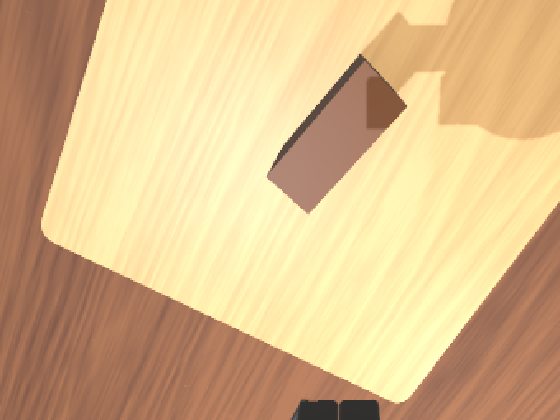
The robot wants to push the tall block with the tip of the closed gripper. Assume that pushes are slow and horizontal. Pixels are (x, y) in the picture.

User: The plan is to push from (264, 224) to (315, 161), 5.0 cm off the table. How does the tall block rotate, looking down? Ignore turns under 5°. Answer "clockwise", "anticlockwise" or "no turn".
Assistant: no turn
